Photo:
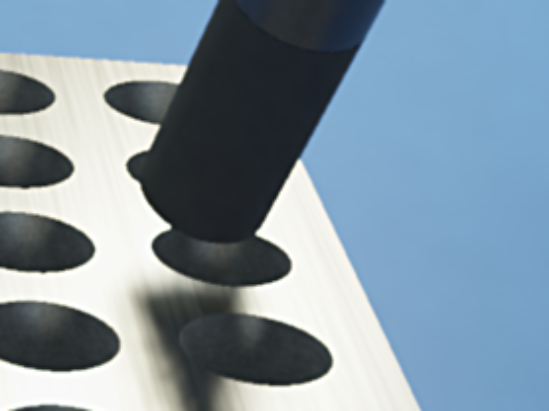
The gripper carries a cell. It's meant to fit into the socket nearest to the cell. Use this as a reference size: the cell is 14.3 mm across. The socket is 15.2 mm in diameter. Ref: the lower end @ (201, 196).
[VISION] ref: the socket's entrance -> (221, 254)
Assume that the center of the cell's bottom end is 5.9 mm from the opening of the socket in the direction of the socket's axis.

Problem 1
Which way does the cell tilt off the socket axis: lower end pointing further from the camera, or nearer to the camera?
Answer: further
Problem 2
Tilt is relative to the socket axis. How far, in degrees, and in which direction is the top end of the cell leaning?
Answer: 13° to the right
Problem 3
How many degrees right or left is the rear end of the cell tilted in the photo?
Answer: 13° right.
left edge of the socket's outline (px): (150, 242)
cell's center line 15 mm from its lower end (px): (256, 88)
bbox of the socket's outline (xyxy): [150, 223, 293, 287]
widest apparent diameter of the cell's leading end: 137 px
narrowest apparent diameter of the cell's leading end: 88 px
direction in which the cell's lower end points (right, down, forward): [-0.23, 0.57, 0.79]
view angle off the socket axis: 66°
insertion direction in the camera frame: [-0.08, 0.82, 0.56]
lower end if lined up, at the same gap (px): (231, 203)
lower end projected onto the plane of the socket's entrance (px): (191, 248)
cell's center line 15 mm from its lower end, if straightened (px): (227, 58)
